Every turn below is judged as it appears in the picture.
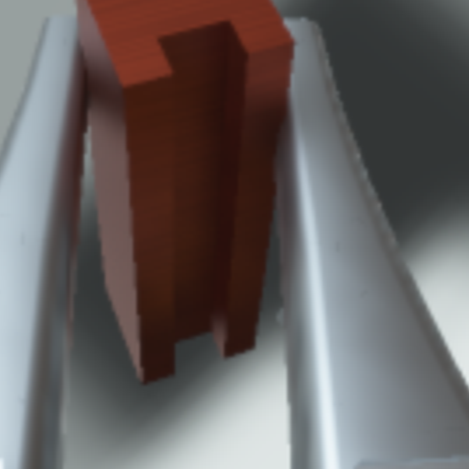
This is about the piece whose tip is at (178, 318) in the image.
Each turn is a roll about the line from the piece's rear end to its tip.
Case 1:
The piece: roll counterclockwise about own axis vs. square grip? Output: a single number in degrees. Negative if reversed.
+20
